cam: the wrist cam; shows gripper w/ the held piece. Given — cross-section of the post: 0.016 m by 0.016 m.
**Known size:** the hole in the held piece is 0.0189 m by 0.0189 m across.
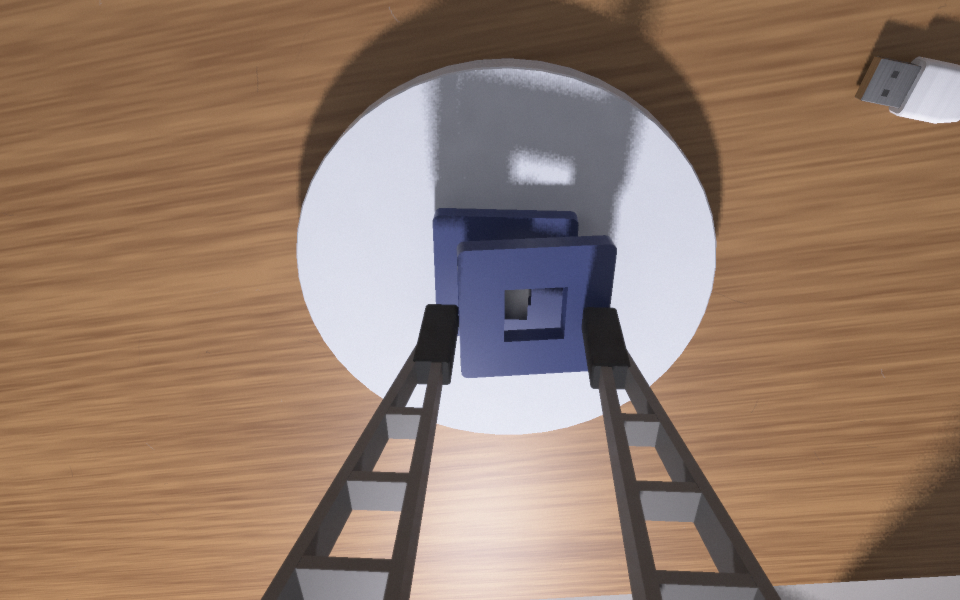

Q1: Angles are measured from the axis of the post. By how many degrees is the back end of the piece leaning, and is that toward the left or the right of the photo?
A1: 8°, toward the right.
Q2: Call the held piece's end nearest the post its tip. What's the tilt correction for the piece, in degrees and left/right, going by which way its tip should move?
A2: 8° right
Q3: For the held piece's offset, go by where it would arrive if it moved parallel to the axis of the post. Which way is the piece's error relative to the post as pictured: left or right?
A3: Right
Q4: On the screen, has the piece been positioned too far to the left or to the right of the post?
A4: It has been positioned too far to the right.
